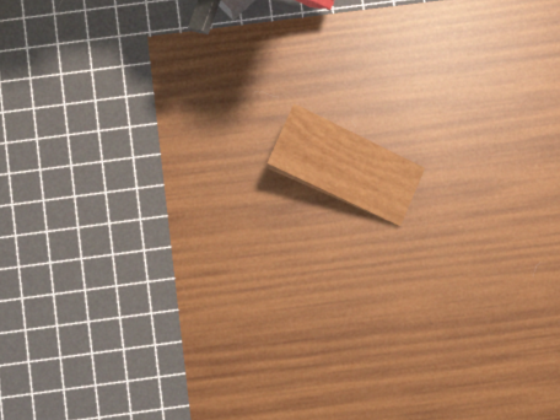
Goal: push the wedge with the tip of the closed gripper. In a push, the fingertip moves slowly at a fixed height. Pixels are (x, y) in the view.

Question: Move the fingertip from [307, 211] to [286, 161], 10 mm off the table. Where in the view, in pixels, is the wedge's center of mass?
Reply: [328, 158]

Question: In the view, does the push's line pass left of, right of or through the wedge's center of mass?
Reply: Left of it

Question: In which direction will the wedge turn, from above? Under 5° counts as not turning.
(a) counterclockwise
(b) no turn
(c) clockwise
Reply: c
